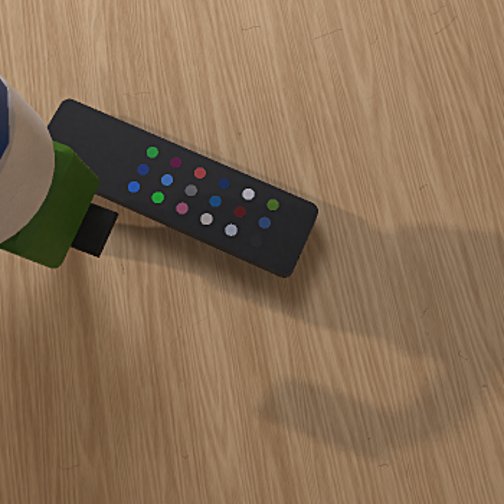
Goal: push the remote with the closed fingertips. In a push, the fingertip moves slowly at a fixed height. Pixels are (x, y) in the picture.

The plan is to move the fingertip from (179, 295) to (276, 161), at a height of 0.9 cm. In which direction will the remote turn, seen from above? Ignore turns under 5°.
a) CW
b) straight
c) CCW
c

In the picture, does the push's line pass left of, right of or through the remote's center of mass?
Right of it

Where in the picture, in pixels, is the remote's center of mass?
(175, 187)

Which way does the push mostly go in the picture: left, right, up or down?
up
